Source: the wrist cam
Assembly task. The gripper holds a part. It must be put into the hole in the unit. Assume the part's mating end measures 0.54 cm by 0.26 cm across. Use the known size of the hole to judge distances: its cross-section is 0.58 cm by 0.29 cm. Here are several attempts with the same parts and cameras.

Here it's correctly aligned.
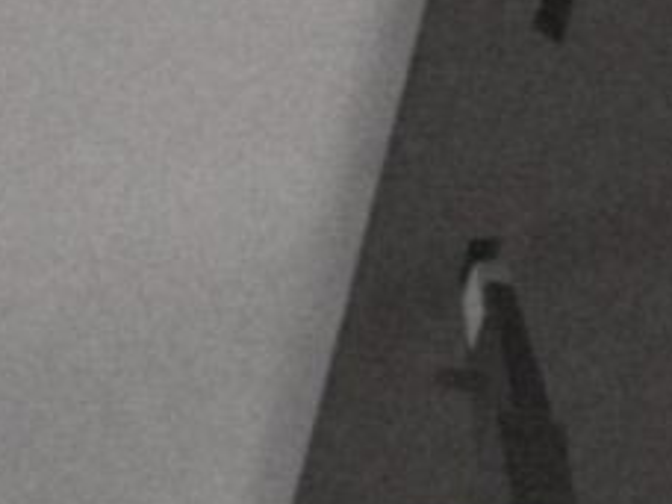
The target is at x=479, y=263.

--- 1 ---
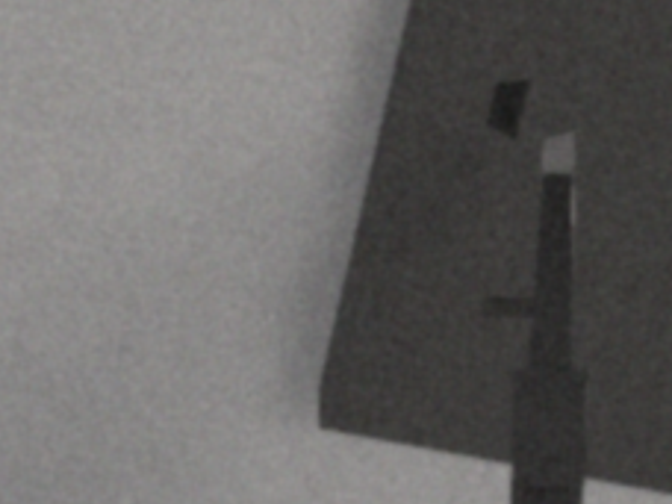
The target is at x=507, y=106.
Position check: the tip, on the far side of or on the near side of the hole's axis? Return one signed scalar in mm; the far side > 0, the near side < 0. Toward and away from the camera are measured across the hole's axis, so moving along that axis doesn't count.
1.5

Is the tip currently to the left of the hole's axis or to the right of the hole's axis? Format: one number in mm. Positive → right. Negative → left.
3.1
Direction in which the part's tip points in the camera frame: [0.10, -0.69, 0.72]

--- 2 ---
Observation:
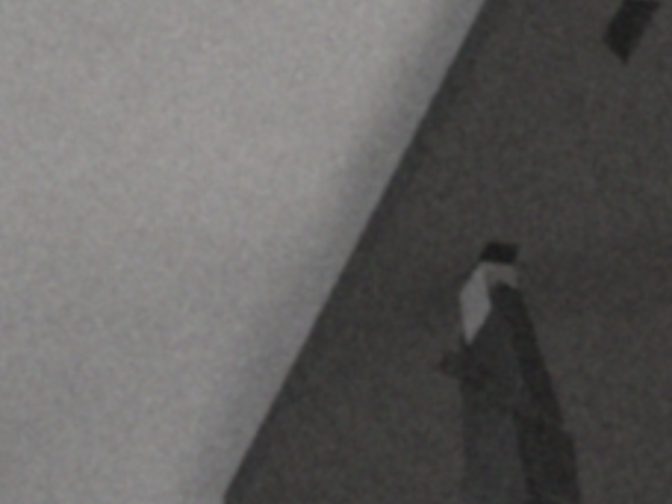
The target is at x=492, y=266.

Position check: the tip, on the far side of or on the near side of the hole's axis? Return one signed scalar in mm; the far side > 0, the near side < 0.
1.2

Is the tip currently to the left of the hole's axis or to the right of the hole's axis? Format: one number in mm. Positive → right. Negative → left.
-1.2
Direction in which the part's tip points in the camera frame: [-0.02, -0.49, 0.87]

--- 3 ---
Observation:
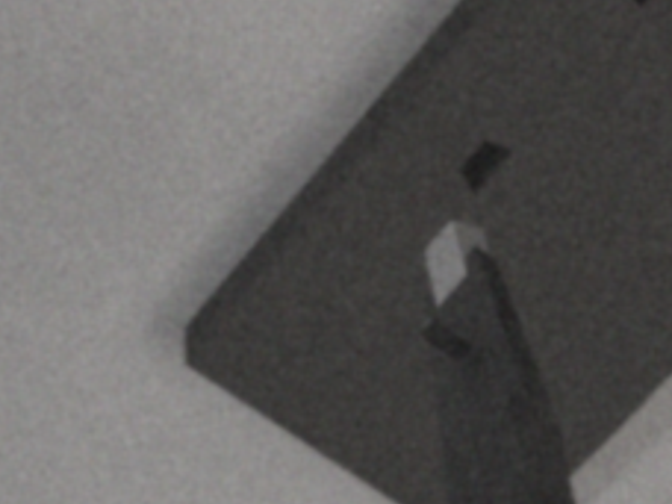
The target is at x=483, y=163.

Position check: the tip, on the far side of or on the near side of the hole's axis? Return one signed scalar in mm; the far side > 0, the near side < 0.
-3.9

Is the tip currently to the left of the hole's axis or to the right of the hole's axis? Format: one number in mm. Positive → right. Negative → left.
-4.9
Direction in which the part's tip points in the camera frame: [-0.07, -0.56, 0.83]

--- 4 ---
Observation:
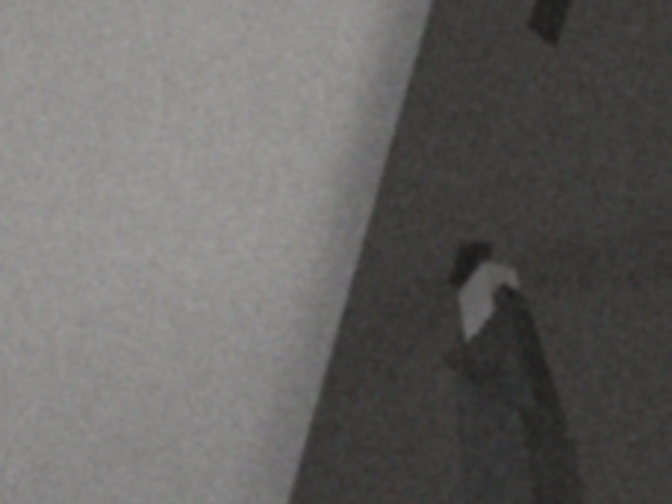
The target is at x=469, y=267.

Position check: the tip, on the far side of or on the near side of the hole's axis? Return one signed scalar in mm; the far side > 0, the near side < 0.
0.3

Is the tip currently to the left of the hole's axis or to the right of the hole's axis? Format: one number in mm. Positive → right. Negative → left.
1.2
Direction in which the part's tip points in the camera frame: [-0.02, -0.49, 0.87]

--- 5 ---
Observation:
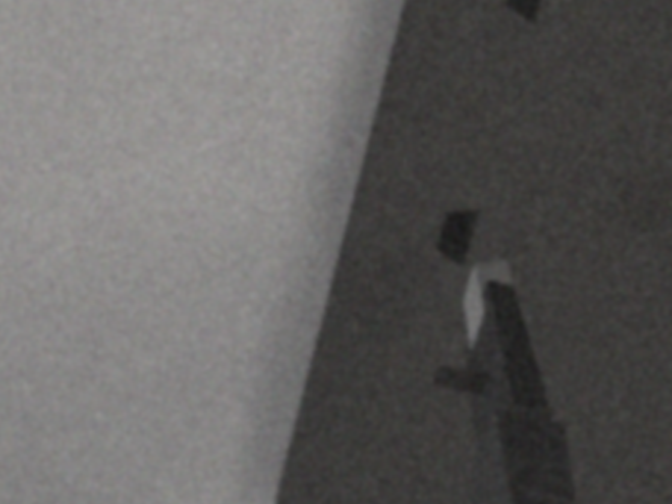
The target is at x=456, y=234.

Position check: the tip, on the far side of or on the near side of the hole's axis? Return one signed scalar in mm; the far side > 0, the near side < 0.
0.2

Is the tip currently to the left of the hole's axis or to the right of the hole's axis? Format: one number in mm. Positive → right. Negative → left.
2.2
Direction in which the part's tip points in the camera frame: [-0.02, -0.49, 0.87]

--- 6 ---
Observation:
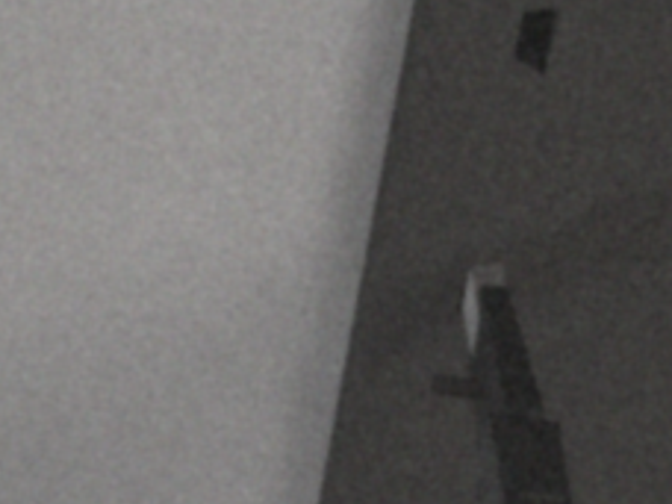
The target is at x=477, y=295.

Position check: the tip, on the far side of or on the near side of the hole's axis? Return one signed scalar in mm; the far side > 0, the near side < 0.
-1.4

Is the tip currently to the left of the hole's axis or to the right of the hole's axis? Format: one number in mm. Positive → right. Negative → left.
0.4
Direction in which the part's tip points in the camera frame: [-0.02, -0.49, 0.87]

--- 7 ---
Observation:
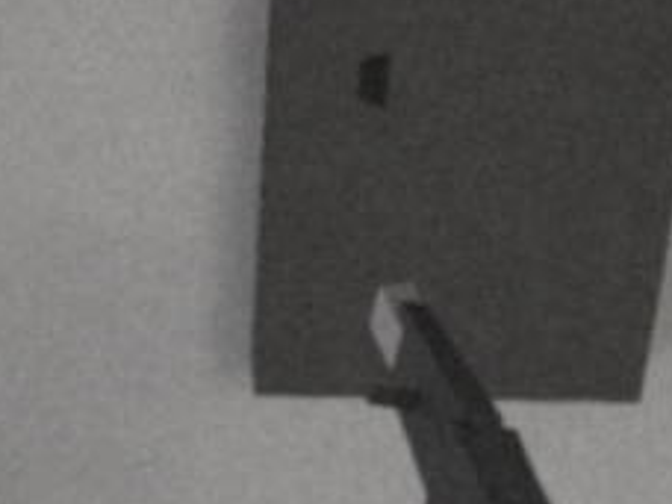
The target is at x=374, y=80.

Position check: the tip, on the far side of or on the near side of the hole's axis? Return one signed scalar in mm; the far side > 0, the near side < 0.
10.5

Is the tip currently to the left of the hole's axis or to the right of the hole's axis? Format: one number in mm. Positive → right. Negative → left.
-3.5
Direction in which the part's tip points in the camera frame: [-0.17, -0.45, 0.88]
